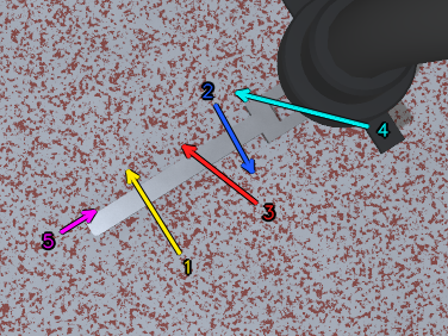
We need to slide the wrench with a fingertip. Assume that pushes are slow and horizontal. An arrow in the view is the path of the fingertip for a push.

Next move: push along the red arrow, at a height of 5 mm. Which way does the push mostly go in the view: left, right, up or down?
left

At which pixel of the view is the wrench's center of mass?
[202, 158]

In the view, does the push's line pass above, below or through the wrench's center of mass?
Through it

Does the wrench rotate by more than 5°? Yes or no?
No
